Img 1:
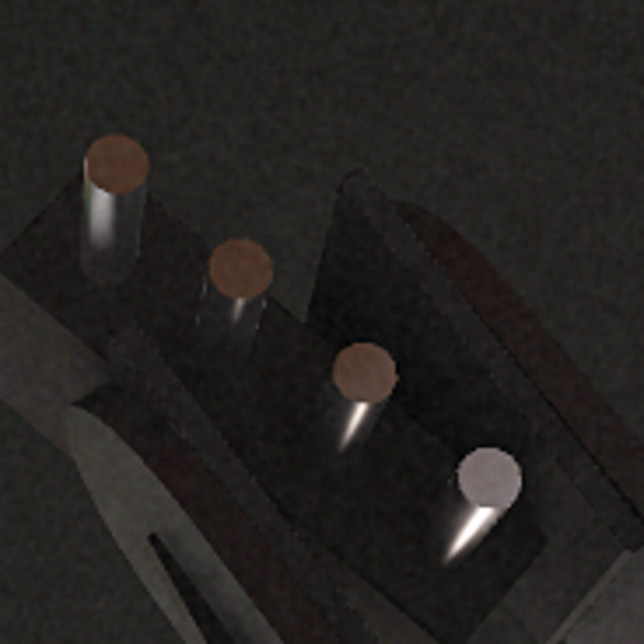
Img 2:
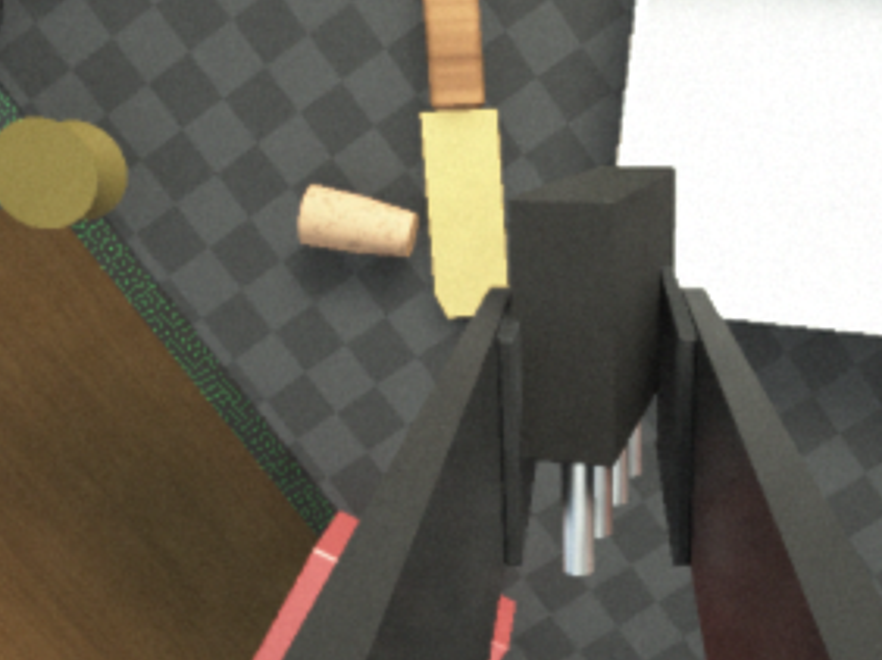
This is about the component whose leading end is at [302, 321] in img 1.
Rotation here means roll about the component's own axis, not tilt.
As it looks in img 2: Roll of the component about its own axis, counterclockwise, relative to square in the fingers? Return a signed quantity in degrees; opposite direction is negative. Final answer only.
-13.6
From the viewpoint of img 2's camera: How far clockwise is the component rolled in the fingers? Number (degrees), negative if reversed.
+13.6
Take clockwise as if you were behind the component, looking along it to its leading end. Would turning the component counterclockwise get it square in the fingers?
Yes
